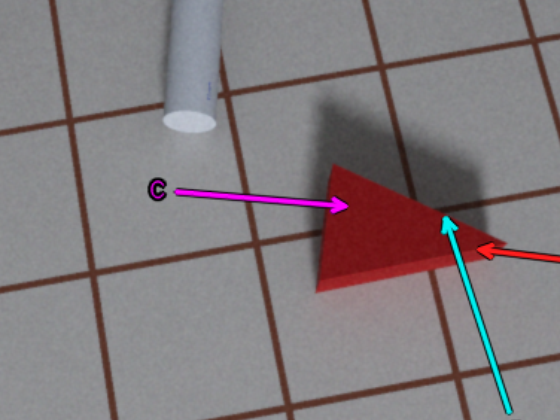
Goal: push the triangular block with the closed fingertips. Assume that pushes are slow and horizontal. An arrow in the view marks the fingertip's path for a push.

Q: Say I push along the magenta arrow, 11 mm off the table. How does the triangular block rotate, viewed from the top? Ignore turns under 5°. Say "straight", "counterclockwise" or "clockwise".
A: clockwise
